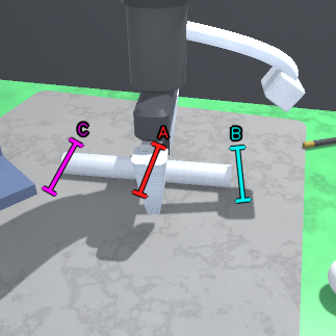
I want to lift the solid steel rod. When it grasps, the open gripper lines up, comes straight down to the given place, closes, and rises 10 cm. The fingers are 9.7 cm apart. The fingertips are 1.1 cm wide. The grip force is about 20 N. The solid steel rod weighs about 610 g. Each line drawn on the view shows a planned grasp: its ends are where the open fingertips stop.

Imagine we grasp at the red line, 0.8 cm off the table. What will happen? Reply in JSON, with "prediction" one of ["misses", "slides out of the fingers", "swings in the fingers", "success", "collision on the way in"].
{"prediction": "success"}
